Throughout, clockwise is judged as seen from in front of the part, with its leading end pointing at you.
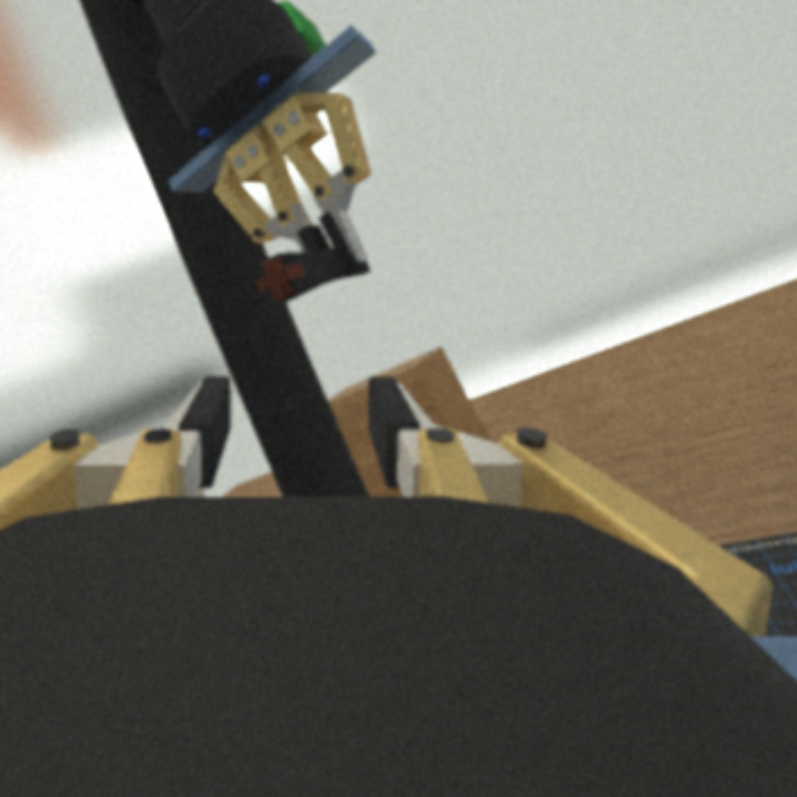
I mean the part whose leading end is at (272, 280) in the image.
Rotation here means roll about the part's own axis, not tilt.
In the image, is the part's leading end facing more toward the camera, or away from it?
toward
